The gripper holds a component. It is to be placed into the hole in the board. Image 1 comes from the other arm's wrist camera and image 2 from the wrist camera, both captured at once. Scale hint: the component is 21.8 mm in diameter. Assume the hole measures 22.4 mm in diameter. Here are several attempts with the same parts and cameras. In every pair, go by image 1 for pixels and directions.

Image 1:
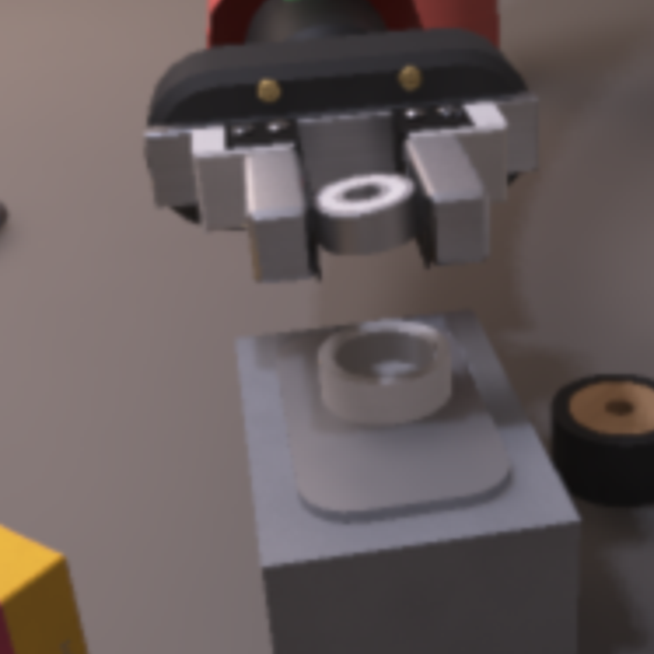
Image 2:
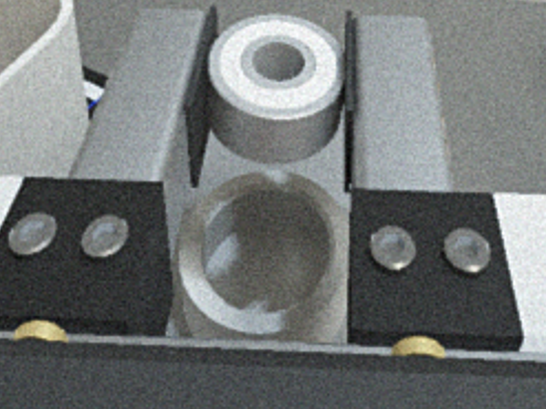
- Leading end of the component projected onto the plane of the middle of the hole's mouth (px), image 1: (377, 355)
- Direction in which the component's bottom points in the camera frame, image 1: [0.15, 0.87, 0.47]
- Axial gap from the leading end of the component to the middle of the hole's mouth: 29 mm

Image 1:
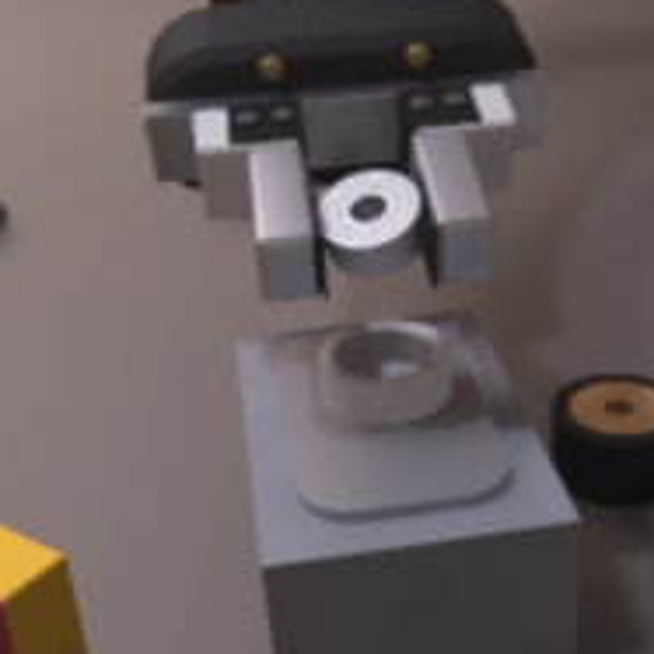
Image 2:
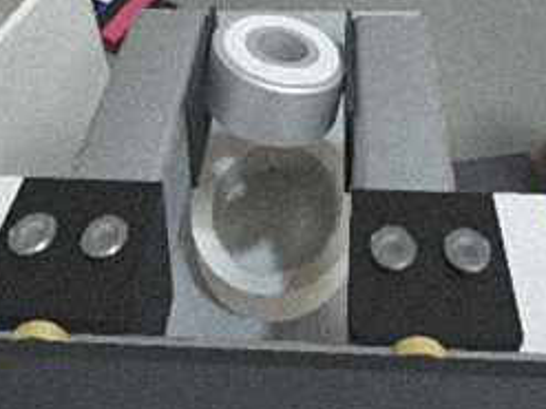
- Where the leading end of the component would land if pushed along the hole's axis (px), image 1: (384, 354)
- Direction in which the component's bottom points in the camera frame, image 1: [0.20, 0.60, 0.78]
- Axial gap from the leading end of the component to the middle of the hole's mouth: 28 mm

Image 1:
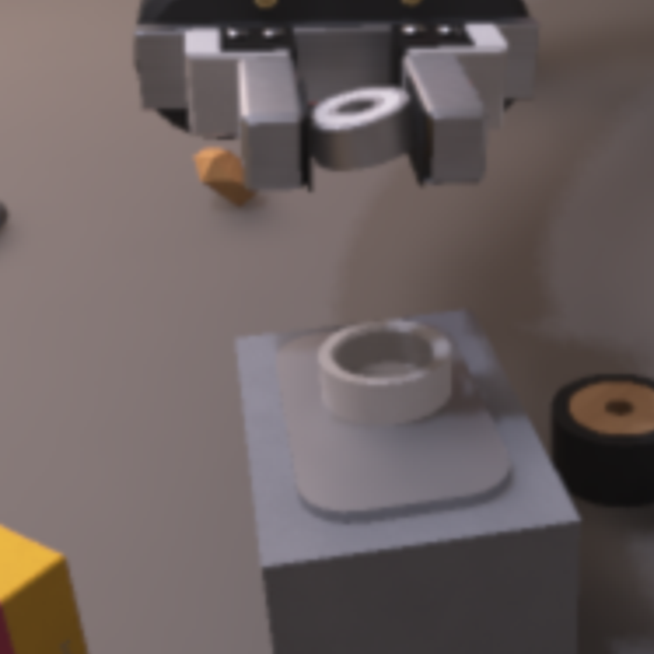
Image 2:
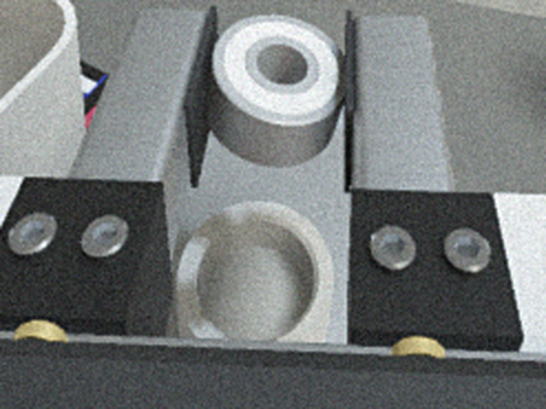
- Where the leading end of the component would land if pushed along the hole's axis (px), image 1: (378, 346)
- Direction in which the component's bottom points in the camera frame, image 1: [0.20, 0.85, 0.49]
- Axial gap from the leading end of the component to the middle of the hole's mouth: 47 mm
